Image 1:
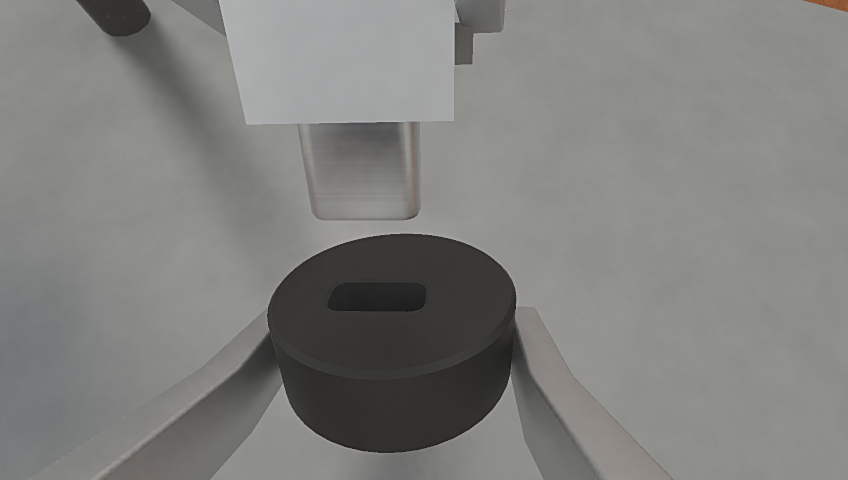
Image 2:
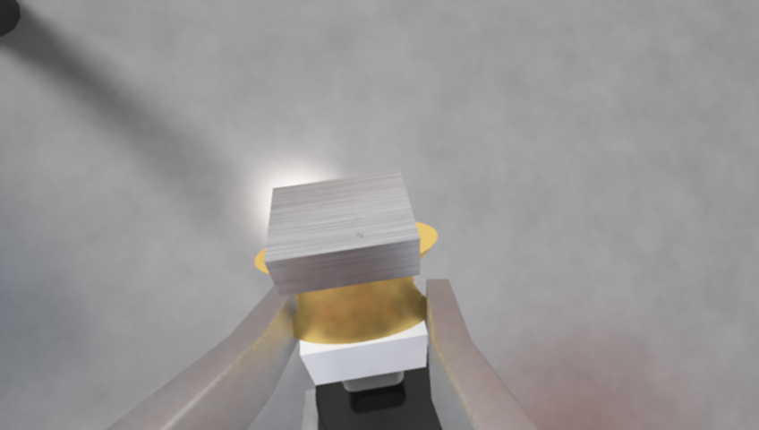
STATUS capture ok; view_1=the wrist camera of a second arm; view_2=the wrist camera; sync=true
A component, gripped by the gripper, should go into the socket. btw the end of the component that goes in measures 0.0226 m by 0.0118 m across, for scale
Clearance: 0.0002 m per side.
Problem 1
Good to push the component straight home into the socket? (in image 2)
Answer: Yes. It's lined up and straight, so push it straight in.
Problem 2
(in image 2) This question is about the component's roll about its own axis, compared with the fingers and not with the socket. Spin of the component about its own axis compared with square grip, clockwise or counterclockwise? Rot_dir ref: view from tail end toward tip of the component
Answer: Counterclockwise
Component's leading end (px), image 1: [368, 209]
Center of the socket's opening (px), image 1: [377, 293]
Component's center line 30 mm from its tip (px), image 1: [353, 54]
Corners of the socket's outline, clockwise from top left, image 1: [336, 279], [427, 280], [424, 309], [322, 308]
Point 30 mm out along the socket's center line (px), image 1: [364, 170]
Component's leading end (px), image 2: [372, 372]
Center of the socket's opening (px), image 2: [377, 393]
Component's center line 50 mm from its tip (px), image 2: [358, 301]
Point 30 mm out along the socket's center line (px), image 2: [370, 363]
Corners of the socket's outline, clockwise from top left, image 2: [349, 383], [401, 374], [407, 404], [351, 413]
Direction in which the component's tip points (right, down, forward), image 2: [0.07, 0.71, 0.70]
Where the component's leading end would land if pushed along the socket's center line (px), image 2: [377, 393]
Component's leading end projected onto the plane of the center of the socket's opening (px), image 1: [377, 293]
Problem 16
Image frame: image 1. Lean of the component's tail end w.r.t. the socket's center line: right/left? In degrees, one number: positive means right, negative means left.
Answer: 0
